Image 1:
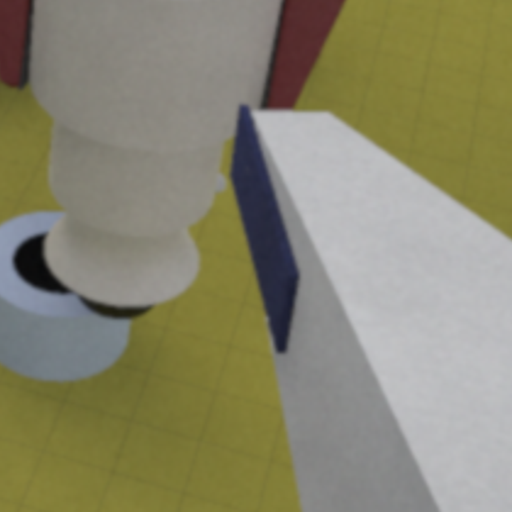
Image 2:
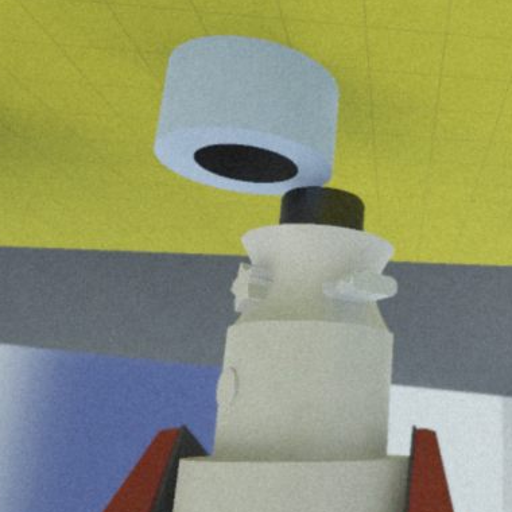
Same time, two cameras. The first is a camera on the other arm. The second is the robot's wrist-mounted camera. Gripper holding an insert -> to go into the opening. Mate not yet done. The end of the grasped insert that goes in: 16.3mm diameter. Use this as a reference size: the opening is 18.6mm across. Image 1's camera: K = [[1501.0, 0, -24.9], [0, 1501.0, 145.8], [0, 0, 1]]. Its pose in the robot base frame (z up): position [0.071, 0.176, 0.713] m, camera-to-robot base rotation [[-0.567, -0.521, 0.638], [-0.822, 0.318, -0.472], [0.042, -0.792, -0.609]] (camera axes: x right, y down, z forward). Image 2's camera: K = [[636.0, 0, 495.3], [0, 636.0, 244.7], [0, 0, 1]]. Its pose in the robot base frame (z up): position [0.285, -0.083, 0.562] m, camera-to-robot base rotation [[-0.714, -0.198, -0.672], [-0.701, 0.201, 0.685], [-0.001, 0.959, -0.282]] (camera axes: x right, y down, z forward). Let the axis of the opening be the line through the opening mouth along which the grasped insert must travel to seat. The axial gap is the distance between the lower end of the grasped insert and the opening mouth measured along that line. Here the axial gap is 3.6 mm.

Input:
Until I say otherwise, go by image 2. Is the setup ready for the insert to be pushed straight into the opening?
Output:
Not yet. Move the insert 14.8 mm to the left and 4.9 mm toward the viewer. Then push it straight in.
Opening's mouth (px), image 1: (59, 262)
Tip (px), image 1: (116, 291)
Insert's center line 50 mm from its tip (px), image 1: (145, 76)
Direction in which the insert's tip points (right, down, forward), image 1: [-0.04, 0.79, 0.61]
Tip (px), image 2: (323, 200)
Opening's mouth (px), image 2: (247, 164)
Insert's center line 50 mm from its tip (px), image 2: (302, 462)
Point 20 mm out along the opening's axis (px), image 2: (234, 267)
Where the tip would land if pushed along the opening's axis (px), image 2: (325, 183)
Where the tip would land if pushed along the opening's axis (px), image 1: (114, 304)
